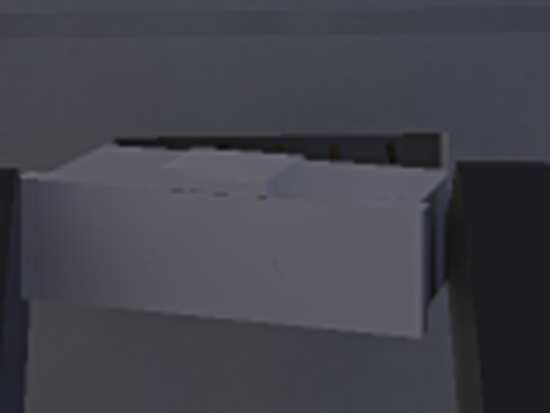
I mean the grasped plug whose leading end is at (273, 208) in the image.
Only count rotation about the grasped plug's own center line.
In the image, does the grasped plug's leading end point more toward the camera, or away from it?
Away

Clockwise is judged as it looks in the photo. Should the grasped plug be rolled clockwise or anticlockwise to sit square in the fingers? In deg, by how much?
Anticlockwise, 2 degrees

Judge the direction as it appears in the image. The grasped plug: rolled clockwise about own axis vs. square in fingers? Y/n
Yes
